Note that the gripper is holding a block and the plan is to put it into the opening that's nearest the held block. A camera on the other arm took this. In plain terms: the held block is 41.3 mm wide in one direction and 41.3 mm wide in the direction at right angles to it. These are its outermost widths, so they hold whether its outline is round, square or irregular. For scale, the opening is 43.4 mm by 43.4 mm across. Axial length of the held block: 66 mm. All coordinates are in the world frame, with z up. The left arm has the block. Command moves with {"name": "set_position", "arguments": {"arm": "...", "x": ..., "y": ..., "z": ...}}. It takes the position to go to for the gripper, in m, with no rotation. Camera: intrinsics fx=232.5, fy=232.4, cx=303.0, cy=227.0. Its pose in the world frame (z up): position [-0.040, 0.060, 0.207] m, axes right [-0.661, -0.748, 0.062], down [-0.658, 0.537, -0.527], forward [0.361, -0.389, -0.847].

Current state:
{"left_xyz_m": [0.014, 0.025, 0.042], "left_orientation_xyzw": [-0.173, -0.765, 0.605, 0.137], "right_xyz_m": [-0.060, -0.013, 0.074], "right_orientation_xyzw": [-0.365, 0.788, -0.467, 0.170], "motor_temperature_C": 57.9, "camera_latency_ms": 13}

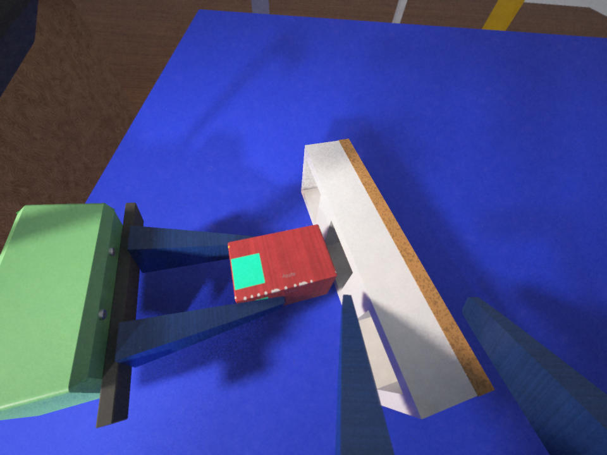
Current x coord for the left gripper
0.014

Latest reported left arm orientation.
[-0.173, -0.765, 0.605, 0.137]

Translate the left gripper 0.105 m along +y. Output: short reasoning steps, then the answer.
Now at [0.014, 0.025, 0.042]
Move by [0.000, 0.105, 0.000]
x: 0.014 + 0.000 = 0.014
y: 0.025 + 0.105 = 0.130
z: 0.042 + 0.000 = 0.042
=> {"name": "set_position", "arguments": {"arm": "left", "x": 0.014, "y": 0.130, "z": 0.042}}
